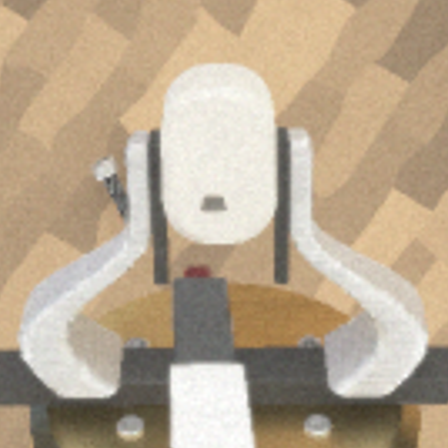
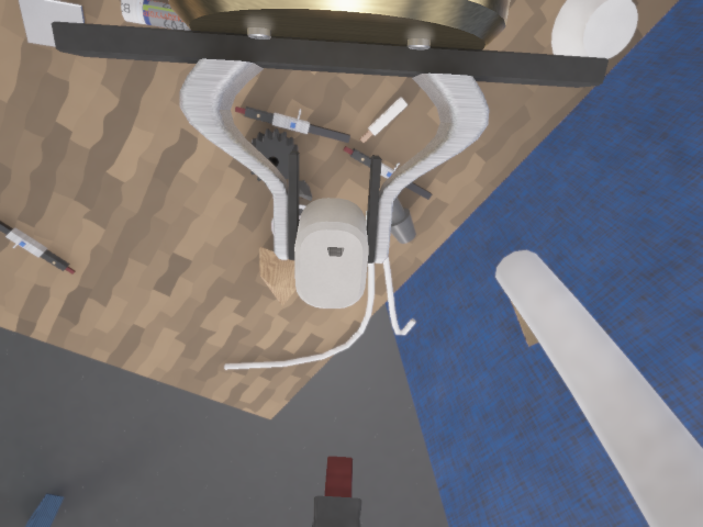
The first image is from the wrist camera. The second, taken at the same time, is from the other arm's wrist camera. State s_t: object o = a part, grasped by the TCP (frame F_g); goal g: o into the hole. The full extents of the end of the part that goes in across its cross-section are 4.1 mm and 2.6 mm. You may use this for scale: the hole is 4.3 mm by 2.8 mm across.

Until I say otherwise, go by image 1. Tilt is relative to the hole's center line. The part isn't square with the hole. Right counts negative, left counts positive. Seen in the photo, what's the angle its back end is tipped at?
-3°
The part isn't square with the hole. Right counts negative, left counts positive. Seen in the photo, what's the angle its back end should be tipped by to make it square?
3°
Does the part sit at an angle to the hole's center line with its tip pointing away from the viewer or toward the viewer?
toward
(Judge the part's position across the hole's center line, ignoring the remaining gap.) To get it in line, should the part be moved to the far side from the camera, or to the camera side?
To the far side from the camera, 9.3 mm.
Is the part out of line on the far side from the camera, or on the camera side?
On the camera side, 9.3 mm.
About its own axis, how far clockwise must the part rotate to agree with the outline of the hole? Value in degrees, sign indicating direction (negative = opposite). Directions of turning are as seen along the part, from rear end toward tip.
0
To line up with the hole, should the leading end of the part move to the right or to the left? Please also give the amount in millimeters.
2.1 mm right
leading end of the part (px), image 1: (197, 274)
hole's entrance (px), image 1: (213, 203)
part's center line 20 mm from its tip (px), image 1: (203, 351)
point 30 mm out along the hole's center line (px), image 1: (212, 277)
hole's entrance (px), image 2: (335, 251)
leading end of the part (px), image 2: (339, 461)
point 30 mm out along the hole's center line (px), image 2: (333, 332)
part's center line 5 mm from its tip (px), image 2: (338, 491)
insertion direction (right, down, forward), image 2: [-0.02, -0.54, 0.84]
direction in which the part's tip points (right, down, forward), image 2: [0.03, -0.50, 0.86]
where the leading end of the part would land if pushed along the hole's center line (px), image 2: (340, 282)
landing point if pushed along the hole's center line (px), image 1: (202, 150)
